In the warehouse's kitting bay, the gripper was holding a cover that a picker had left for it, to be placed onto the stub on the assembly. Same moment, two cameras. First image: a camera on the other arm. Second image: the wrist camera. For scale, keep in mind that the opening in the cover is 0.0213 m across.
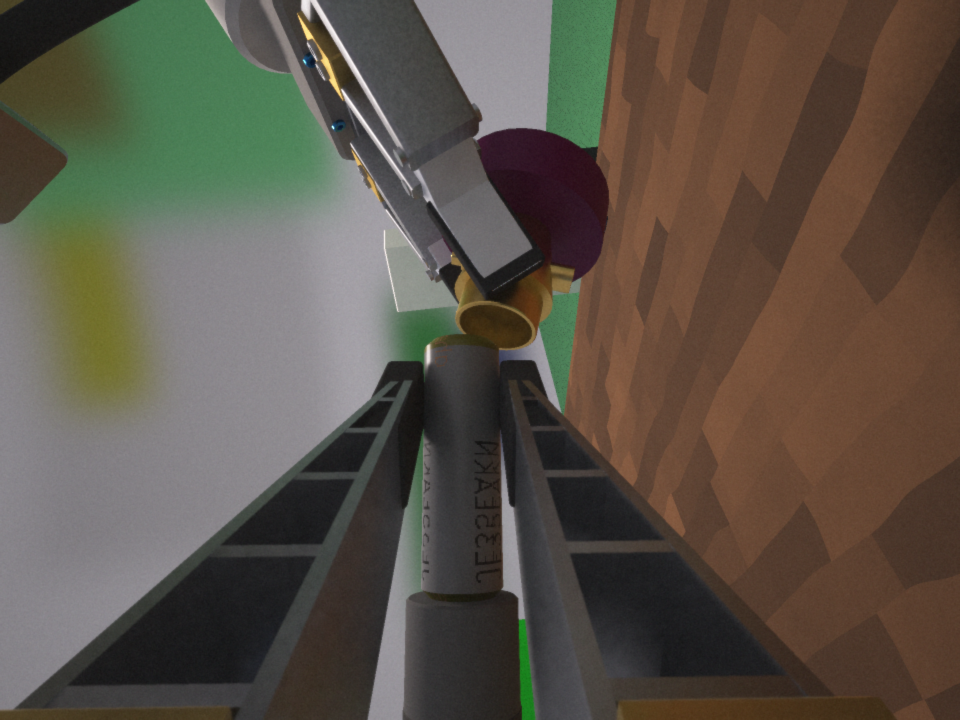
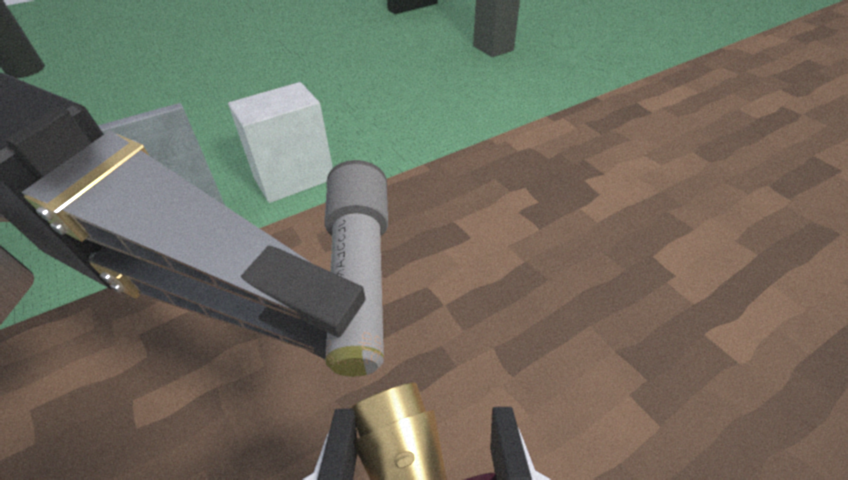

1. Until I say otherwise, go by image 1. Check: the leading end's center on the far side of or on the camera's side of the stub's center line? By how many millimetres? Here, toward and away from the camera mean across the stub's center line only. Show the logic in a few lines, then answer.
Image 1: leading end at [495, 327], stub at [461, 342]
Image 2: leading end at [384, 395], stub at [354, 367]
Let g be the gap along the axis, d the offset away from image 1's camera, and s the offset to the right in image 1
s ≈ 9.3 mm
In image 1 it looks 4.2 mm out along the axis: 0.96 g - 0.27 d + 0.01 s = 4.2
In image 2 it looks 10.2 mm across the axis (right is positive): 0.99 d + 0.11 s = 10.2
Solving: g = 6.9 mm, d = 9.3 mm
Final answer: 9.3 mm to the far side

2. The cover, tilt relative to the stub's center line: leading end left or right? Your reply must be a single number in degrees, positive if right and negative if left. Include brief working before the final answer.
Leading end at [495, 327]
50 mm back along its center line: [527, 204]
If it were straight, that would be at [492, 172]
The difference has a component of 36.2 px right
At about 3.13 px/mm, that's 36.2 / 3.13 = 11.6 mm
Its rear end leans asin(11.6 / 50) = 13° that way, so its leading end points left
Final answer: -13

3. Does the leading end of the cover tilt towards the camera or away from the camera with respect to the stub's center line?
towards
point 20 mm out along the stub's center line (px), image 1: [461, 272]
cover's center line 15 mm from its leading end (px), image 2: [398, 439]
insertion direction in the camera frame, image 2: [-0.08, -0.79, 0.61]
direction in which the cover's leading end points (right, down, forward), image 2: [-0.35, -0.86, 0.37]
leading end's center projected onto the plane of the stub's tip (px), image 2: [383, 376]
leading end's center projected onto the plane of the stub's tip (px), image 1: [495, 350]

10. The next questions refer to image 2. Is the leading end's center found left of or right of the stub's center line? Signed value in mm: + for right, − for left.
+9.9

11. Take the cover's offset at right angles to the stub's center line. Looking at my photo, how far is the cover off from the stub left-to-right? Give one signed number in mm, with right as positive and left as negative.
+9.9 mm

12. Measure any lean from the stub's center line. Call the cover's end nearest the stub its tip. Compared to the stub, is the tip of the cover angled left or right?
Left.

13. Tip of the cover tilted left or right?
Left
